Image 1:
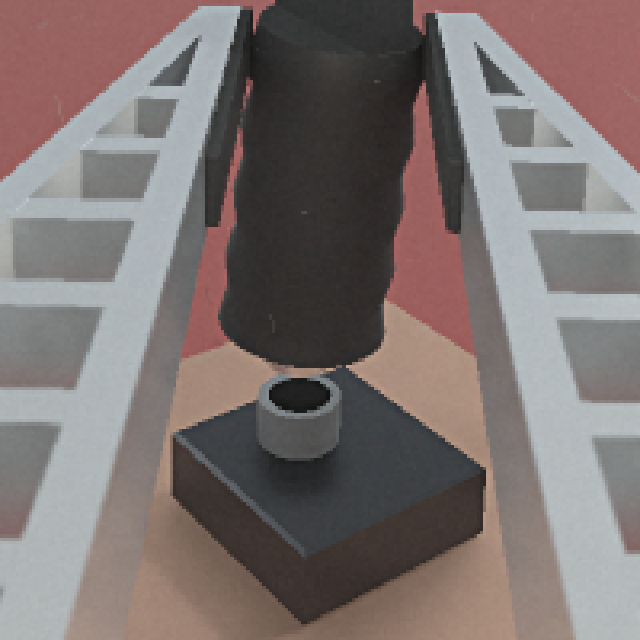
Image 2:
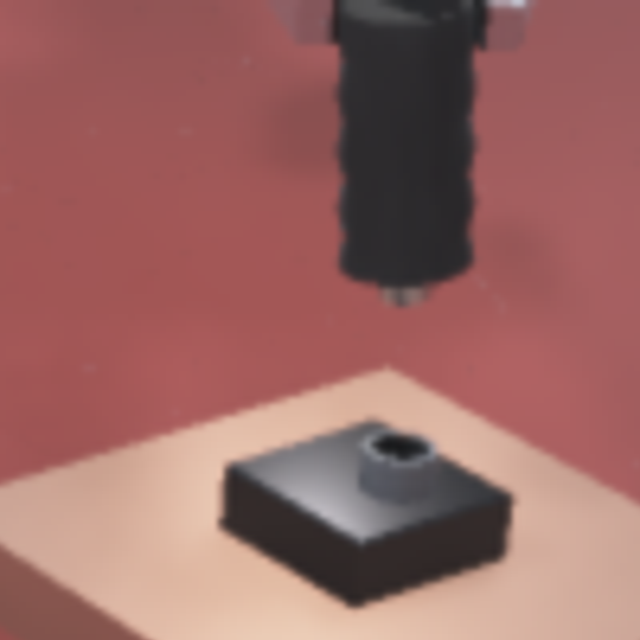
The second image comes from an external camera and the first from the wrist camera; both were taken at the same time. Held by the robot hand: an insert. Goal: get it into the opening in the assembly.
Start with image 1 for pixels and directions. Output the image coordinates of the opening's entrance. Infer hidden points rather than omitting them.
[299, 394]
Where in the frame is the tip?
[296, 359]
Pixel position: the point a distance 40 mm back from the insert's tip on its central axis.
[339, 46]
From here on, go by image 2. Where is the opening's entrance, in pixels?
[400, 447]
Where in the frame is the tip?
[405, 295]
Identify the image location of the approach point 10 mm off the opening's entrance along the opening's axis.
[408, 381]
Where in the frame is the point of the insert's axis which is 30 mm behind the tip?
[406, 89]
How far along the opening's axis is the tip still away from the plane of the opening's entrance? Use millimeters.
15.6 mm
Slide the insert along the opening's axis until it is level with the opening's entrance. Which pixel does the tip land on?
[394, 396]
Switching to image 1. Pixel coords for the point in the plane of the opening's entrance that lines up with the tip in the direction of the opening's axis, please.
[294, 472]
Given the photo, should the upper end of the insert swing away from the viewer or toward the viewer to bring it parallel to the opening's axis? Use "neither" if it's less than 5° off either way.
neither
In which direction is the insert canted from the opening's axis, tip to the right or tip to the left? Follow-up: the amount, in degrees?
left, 5.8°
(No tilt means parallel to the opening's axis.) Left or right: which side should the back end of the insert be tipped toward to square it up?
Left
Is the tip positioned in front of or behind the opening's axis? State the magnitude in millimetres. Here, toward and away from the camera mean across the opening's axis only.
in front, 16.9 mm
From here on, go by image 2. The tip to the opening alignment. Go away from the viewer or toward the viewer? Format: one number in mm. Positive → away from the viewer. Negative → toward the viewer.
-16.9
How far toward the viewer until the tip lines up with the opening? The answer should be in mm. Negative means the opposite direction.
+16.9
